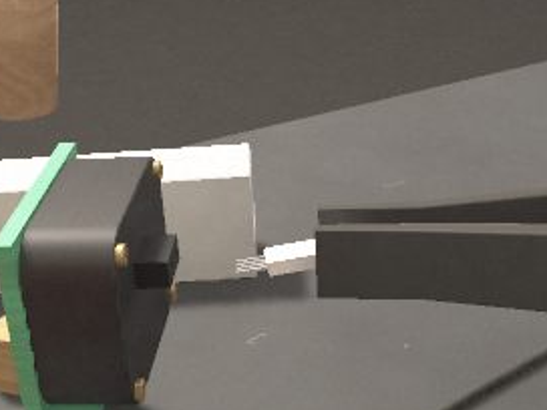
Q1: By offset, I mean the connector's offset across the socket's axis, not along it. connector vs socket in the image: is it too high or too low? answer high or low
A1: low
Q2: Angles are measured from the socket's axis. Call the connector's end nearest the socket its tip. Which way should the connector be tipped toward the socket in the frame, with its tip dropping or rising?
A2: rising
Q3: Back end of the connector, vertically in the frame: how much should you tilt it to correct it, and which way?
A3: 9.6°, down
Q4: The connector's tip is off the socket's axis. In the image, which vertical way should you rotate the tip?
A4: Up
